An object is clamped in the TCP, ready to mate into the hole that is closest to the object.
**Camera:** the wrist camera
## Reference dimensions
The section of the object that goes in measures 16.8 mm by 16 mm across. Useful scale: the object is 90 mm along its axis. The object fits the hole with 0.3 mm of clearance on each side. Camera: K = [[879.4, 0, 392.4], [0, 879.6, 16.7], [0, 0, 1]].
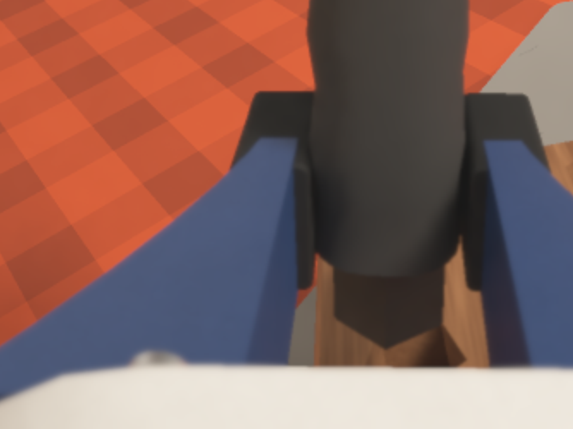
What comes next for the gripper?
Tilt the object's tail end 11° left, pivoting on its leading end. Roll it 7° counterclockwise, as seen from its tail end. Move the object 1.9 mm right and 2.2 mm away from the camera. Then slide it straight in.
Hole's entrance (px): (412, 356)
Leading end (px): (389, 311)
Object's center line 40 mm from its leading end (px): (392, 80)
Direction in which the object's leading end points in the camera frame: [-0.01, 0.93, 0.37]
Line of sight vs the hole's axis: 47°
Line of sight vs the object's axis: 50°
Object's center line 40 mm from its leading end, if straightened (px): (337, 86)
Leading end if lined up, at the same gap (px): (399, 299)
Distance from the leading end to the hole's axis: 2.9 mm
